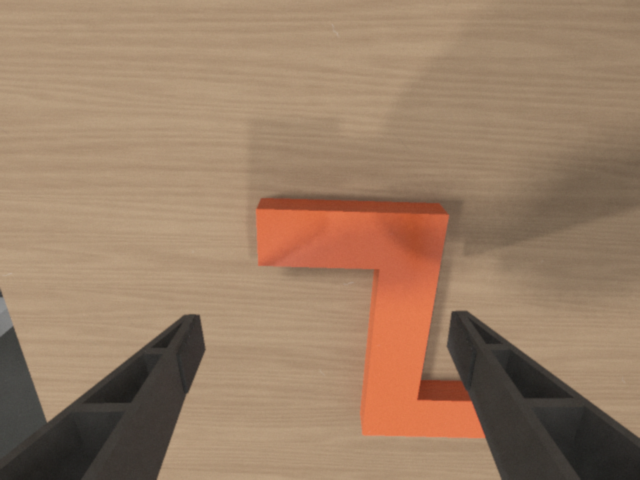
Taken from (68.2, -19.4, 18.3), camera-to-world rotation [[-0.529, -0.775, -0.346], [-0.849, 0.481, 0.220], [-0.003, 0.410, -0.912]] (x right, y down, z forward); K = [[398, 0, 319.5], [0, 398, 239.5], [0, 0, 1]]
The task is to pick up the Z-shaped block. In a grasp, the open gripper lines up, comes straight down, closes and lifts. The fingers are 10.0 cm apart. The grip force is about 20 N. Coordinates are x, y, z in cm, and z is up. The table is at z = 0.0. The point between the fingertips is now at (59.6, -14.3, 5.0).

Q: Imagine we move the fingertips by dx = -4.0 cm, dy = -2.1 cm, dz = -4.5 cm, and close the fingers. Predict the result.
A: It's held firmly, and lifts cleanly.
